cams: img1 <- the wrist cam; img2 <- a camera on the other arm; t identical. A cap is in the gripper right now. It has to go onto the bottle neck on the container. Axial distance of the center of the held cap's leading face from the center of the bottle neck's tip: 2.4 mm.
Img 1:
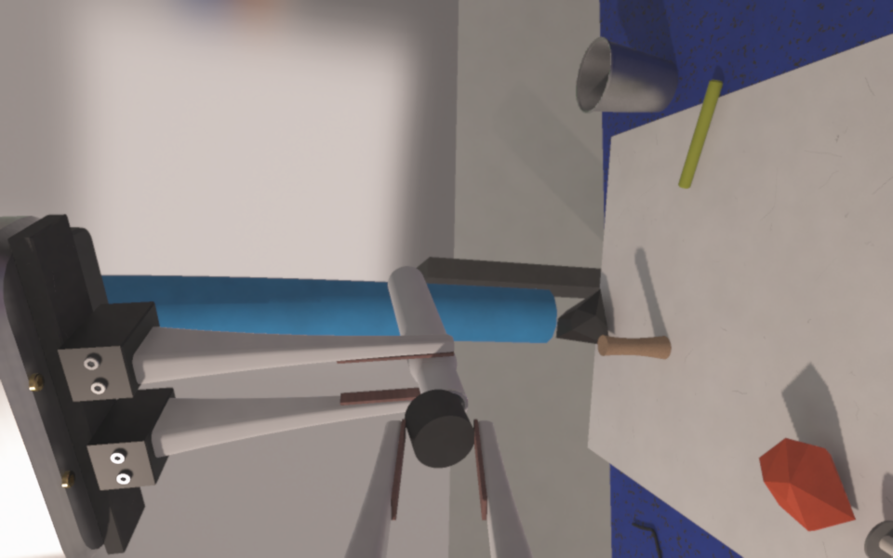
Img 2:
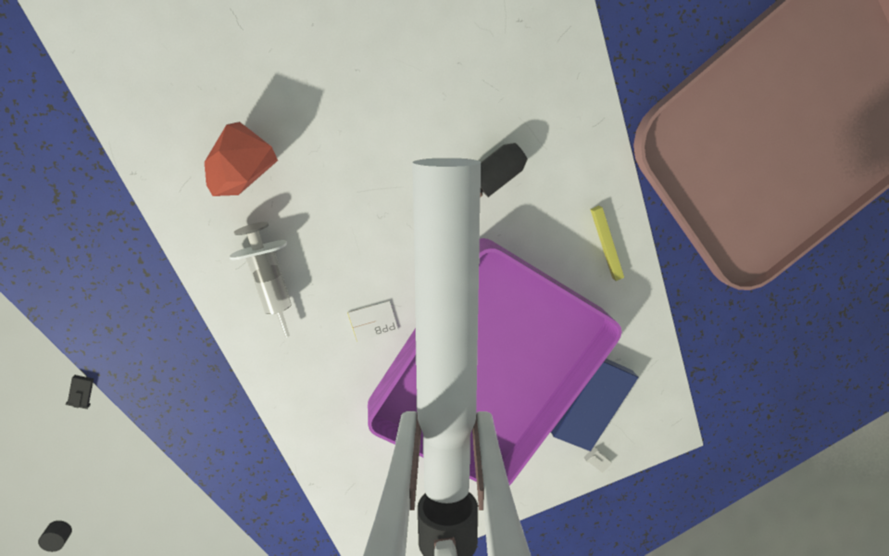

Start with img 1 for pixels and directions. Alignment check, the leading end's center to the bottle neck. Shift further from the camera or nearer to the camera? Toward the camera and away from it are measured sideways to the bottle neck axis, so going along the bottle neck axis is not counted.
further
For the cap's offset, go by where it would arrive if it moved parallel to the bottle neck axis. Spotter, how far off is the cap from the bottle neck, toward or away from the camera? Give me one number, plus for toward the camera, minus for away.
+1 mm
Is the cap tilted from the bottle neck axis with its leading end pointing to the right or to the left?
left
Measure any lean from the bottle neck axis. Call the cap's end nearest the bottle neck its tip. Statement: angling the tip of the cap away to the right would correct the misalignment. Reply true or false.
true
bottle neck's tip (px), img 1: (447, 408)
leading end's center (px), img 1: (433, 414)
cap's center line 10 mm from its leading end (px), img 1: (441, 434)
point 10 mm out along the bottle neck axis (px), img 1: (454, 428)
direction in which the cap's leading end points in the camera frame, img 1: [-0.26, -0.38, 0.89]
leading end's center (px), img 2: (447, 506)
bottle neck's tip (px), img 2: (446, 488)
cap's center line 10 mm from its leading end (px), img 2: (447, 532)
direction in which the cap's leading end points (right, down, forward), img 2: [-0.01, -0.92, -0.38]
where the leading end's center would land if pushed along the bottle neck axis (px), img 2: (447, 499)
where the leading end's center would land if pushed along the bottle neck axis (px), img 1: (431, 409)
